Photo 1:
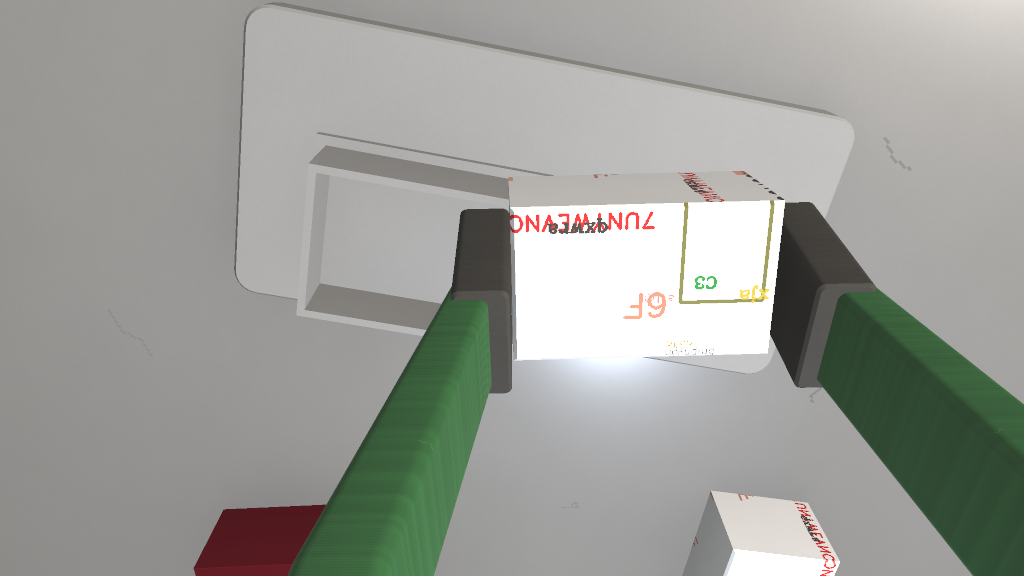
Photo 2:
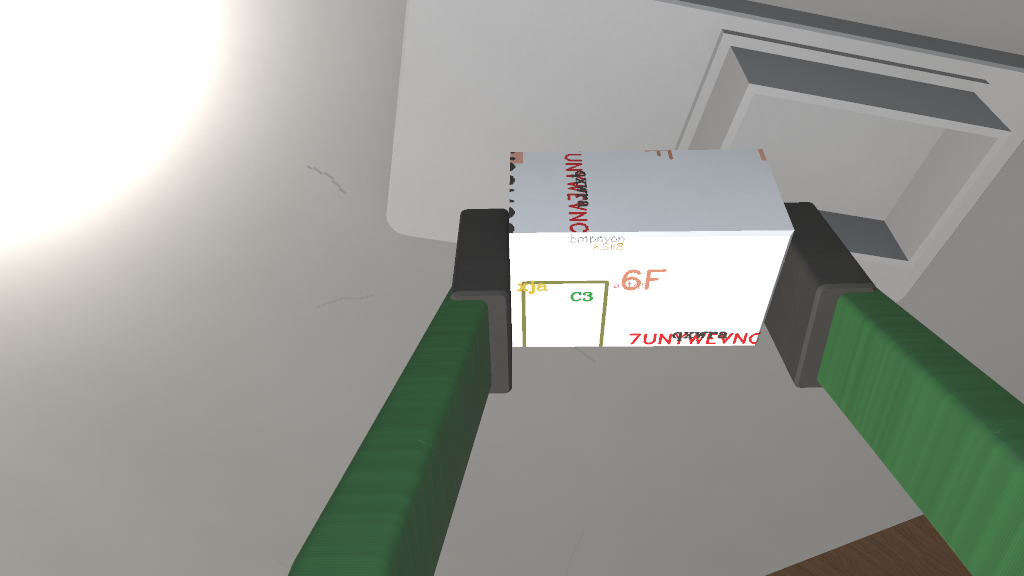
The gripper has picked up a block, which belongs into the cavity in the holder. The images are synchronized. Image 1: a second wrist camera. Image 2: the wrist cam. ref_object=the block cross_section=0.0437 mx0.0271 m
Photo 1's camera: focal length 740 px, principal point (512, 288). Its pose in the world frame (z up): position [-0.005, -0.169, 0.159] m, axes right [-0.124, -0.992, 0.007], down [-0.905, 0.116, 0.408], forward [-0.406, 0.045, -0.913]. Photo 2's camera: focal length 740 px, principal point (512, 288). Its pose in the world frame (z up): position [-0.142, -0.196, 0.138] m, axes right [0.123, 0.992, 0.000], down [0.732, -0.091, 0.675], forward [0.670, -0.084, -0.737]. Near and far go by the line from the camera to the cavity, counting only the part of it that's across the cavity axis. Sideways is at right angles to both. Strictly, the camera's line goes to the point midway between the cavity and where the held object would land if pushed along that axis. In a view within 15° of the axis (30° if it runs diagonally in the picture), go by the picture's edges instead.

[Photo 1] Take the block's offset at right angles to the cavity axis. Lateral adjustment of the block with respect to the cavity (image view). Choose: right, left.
Left
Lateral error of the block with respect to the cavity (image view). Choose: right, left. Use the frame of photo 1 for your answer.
Right
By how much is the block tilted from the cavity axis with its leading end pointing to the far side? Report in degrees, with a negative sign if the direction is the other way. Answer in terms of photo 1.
3
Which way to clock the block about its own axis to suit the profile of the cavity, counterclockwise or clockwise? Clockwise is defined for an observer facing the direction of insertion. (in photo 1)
clockwise
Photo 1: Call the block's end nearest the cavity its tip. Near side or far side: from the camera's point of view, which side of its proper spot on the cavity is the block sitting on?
Near side
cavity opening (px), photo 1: (426, 264)
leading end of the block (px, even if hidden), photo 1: (623, 242)
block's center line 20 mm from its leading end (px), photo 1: (641, 278)
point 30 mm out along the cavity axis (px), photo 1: (407, 335)
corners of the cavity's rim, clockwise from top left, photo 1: (316, 172), (554, 215), (525, 346), (304, 309)
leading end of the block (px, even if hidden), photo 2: (628, 209)
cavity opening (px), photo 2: (838, 184)
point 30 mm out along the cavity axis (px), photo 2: (901, 296)
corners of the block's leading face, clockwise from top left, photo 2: (513, 153), (757, 150), (729, 258), (516, 260)
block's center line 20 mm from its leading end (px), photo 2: (640, 284)
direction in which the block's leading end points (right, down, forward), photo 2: [0.01, -0.71, 0.70]
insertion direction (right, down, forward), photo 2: [0.00, -0.68, 0.74]
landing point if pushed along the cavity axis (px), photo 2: (627, 205)
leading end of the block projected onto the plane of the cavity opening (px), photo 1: (622, 240)
